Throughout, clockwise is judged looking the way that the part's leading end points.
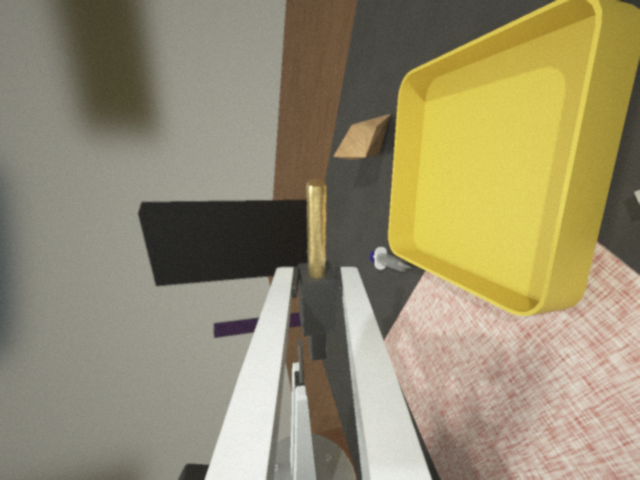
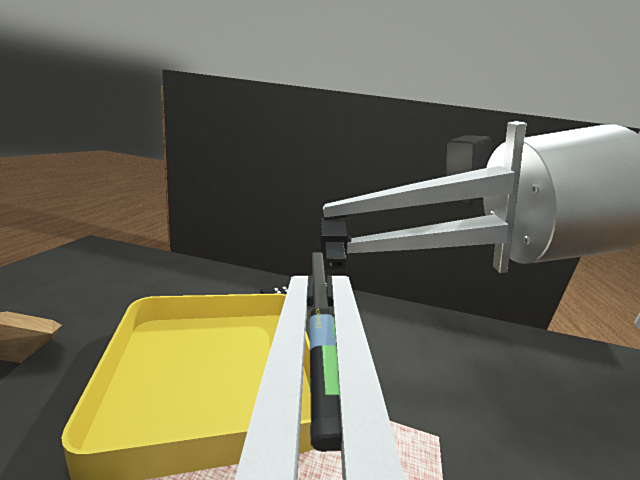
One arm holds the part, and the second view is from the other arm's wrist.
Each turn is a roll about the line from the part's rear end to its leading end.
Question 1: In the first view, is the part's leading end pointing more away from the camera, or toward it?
away
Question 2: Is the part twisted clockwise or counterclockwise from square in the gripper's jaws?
counterclockwise
